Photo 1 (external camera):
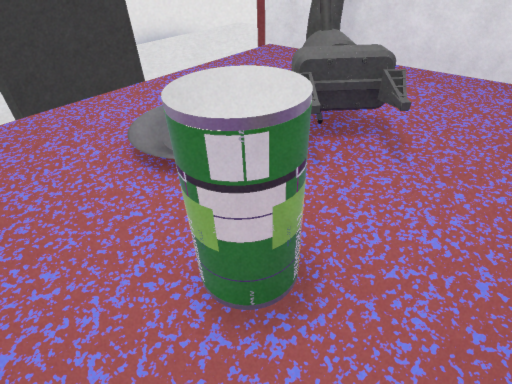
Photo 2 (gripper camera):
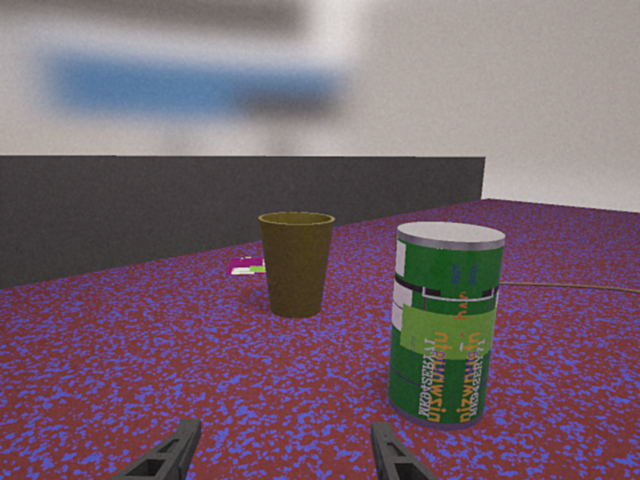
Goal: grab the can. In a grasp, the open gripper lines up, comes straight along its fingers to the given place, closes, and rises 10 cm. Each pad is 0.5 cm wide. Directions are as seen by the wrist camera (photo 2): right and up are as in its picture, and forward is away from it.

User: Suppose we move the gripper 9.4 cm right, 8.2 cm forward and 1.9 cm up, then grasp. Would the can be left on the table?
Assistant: Yes
